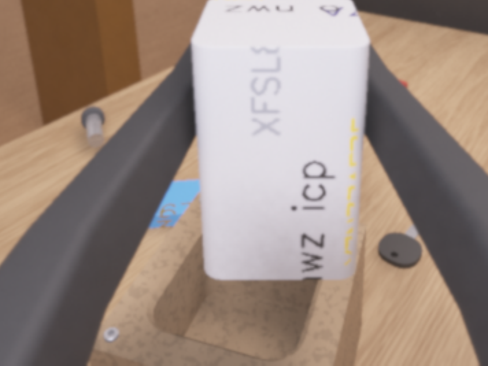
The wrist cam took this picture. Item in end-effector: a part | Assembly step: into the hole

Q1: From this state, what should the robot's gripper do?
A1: Twist the part 18 deg clockwise, as seen from its top. Shift the part 1.33 cm to the left and 1.36 cm further from the camera. Then push it straight in.
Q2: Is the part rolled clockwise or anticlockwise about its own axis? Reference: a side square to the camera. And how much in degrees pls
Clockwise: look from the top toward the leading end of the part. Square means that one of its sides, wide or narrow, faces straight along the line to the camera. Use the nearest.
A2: 0 deg
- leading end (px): [279, 226]
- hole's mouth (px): [242, 279]
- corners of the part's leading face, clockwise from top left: [218, 185], [341, 185], [358, 280], [201, 280]
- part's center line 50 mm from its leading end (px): [280, 85]
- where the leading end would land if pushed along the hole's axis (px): [281, 308]
